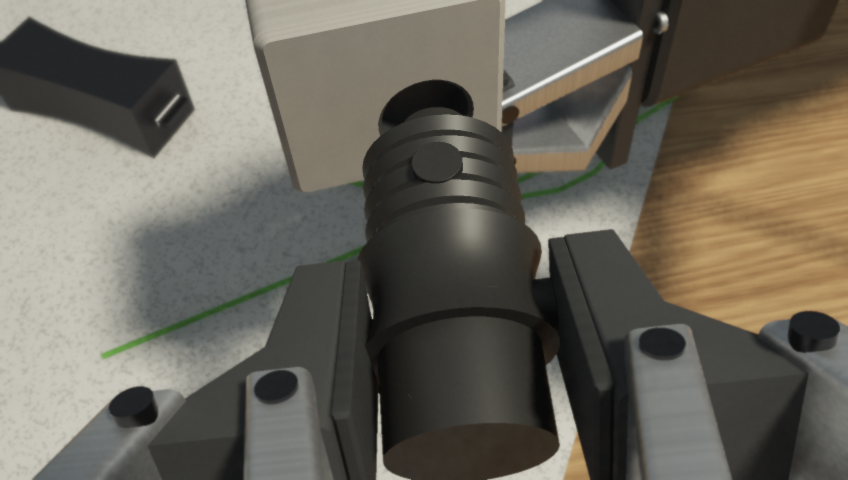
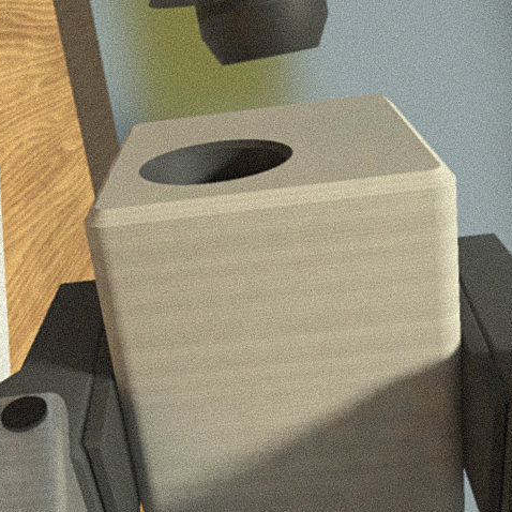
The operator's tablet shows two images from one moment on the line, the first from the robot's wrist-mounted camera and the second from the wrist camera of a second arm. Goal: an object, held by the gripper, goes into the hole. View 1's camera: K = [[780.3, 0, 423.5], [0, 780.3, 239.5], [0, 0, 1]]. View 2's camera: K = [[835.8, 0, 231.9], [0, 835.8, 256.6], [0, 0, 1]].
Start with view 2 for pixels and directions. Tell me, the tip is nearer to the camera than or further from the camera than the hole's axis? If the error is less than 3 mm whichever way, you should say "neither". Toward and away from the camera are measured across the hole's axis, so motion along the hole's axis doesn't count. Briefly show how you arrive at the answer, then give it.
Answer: View 2: tip at (270, 56), hole at (215, 160)
View 1: tip at (434, 130), hole at (426, 118)
Let g be the gap along the axis, d the offset away from view 2's camera, and s the offset to the right in view 2
s ≈ 7.2 mm
In view 2 it looks 10.1 mm out along the axis: 0.97 g + 0.26 d - 0.01 s = 10.1
In view 1 it looks 0.5 mm across the axis (right is positive): -0.98 d + 0.19 s = 0.5
Solving: g = 10.2 mm, d = 0.9 mm
=> neither
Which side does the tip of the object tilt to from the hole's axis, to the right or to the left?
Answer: right
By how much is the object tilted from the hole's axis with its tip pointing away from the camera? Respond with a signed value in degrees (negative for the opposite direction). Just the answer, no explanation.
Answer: -10
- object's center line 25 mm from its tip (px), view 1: (449, 264)
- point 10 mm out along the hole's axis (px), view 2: (203, 69)
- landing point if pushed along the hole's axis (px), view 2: (280, 150)
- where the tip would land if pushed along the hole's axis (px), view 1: (418, 88)
